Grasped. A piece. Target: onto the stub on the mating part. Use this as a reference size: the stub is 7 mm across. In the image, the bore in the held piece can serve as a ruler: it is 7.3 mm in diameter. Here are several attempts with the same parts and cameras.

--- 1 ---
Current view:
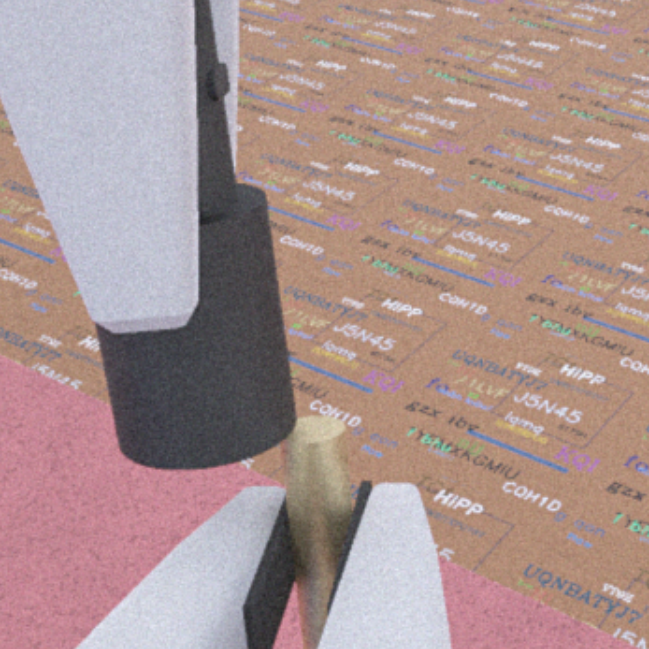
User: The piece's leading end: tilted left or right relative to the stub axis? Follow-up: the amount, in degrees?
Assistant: 2° right

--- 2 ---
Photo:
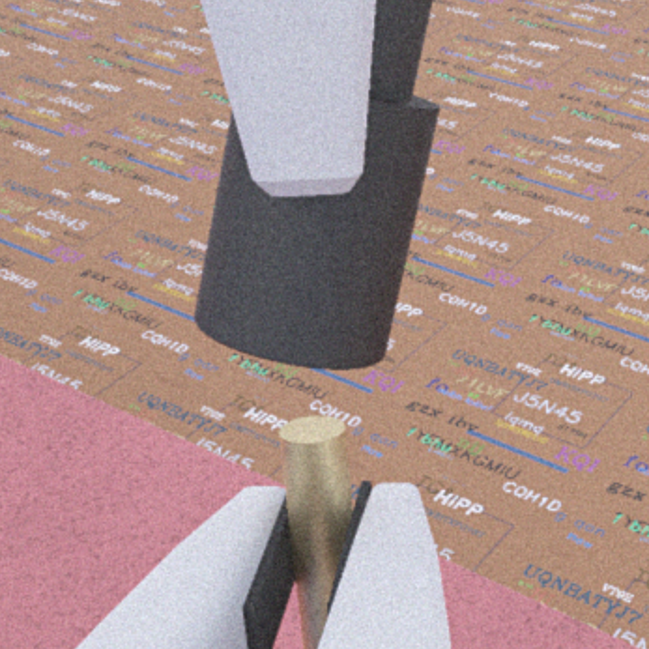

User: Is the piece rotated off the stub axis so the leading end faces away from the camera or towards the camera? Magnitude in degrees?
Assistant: 4° towards

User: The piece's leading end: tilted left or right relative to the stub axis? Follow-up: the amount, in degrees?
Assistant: 17° left

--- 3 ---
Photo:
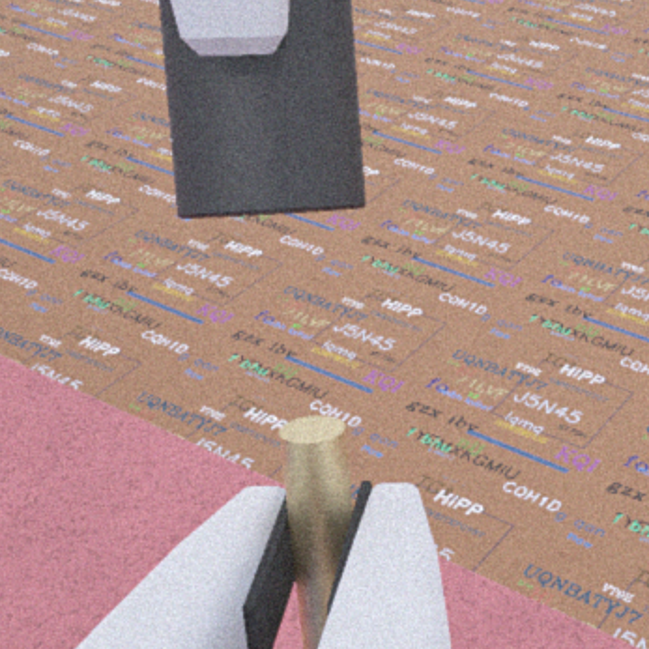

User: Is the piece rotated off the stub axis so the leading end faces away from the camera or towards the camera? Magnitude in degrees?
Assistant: 16° towards

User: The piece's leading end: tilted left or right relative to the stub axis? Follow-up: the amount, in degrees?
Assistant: 1° left

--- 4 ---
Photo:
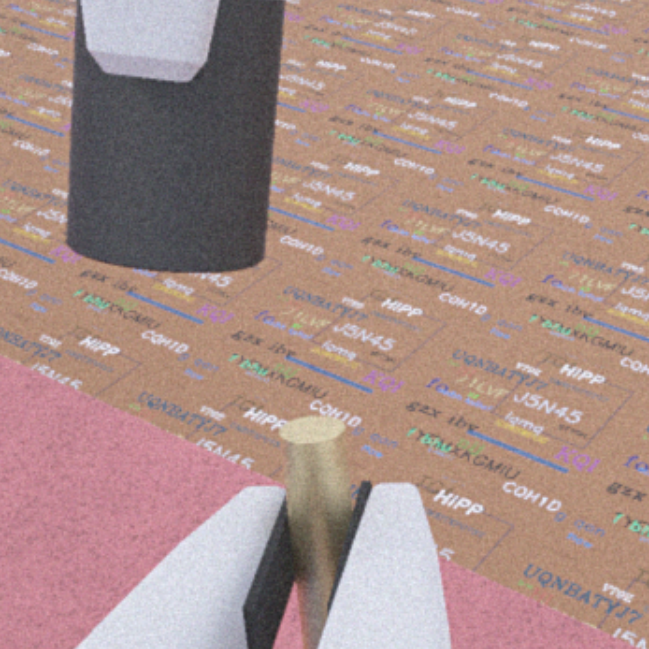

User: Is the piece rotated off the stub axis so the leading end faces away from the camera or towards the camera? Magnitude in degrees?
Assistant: 4° towards

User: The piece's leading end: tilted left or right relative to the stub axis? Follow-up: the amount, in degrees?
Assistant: 11° left

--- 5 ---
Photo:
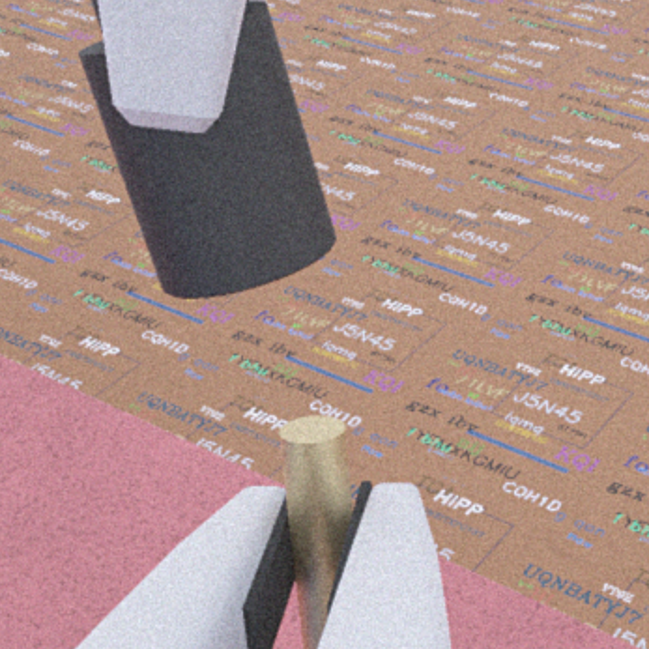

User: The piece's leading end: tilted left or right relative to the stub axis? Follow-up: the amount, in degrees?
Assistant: 11° right

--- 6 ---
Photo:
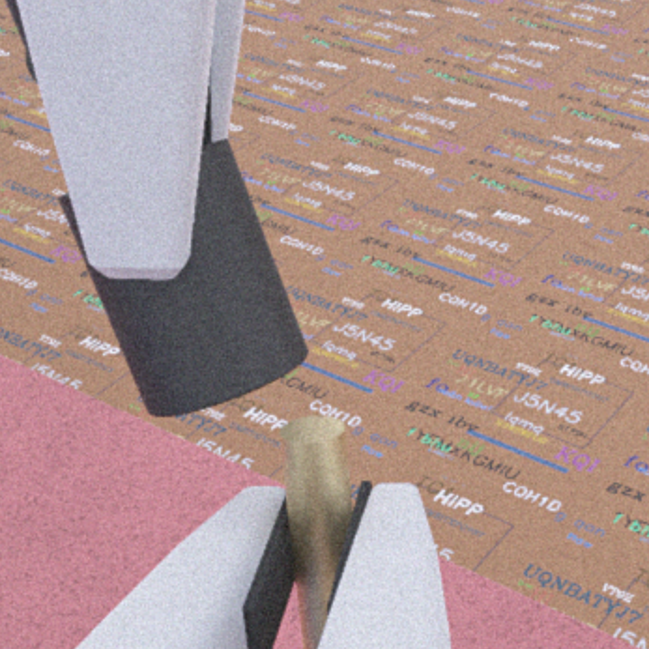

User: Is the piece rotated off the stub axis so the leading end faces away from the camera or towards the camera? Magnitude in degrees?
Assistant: 9° towards

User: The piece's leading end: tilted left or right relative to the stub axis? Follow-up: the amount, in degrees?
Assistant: 14° right

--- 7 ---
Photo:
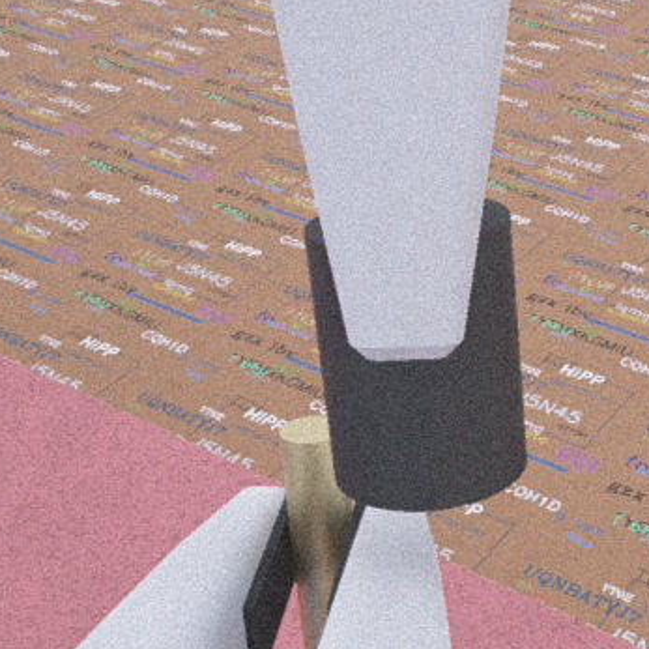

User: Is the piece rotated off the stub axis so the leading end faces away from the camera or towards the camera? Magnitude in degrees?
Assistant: 1° towards

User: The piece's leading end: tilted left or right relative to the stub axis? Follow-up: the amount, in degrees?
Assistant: 2° right

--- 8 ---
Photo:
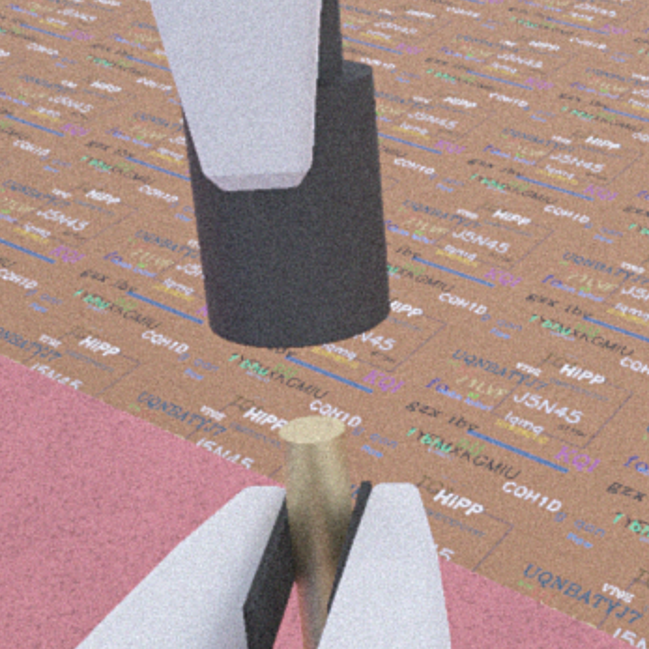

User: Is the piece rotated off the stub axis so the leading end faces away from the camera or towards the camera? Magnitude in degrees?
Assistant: 0°

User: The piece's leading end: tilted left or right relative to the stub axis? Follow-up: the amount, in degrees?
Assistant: 0°
